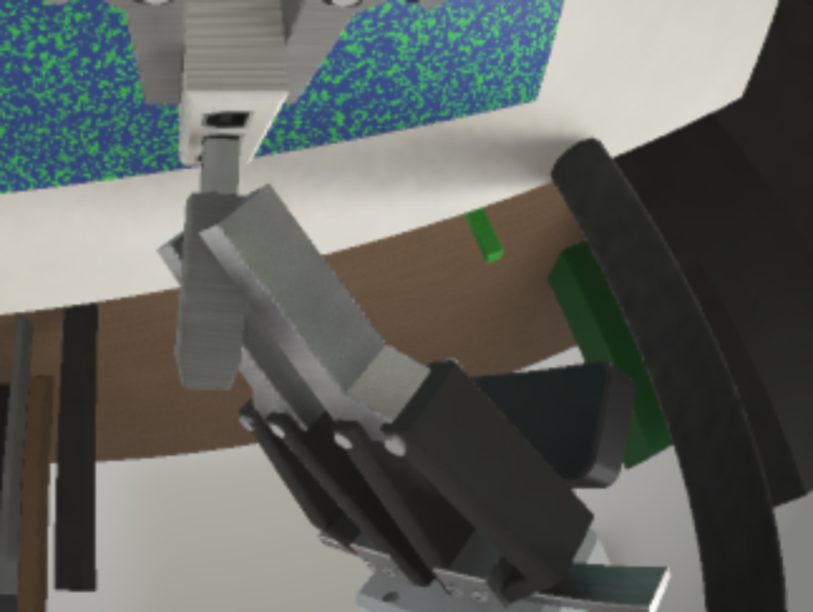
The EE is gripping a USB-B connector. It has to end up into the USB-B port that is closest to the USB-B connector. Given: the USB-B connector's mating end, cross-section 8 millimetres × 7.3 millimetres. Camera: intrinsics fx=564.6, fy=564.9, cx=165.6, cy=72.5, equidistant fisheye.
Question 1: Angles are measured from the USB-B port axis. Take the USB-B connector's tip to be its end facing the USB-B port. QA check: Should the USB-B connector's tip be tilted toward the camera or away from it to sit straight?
The tip should be tilted 4° away from the camera.
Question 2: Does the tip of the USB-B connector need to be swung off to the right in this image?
No.
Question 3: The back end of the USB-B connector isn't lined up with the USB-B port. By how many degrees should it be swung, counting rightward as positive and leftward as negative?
+5°
